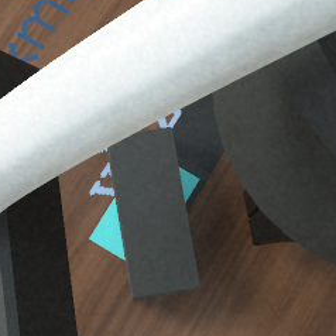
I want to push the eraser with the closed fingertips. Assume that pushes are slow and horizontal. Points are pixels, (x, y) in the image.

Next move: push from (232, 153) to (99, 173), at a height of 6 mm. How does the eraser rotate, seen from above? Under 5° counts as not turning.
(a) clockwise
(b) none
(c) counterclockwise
c
